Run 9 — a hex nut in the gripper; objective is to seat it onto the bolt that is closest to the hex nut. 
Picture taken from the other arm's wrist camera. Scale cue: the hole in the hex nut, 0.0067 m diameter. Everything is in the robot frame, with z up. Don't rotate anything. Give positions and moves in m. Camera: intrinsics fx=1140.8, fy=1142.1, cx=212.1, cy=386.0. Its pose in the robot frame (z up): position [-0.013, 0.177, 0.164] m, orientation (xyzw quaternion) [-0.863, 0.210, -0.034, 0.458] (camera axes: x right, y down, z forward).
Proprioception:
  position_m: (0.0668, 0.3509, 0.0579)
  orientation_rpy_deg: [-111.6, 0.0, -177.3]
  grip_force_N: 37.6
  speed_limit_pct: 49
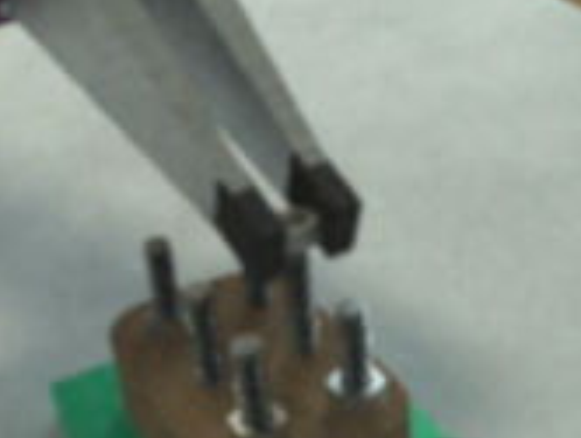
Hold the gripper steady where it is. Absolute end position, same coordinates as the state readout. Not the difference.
(0.0668, 0.3509, 0.0579)

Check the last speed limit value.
49%
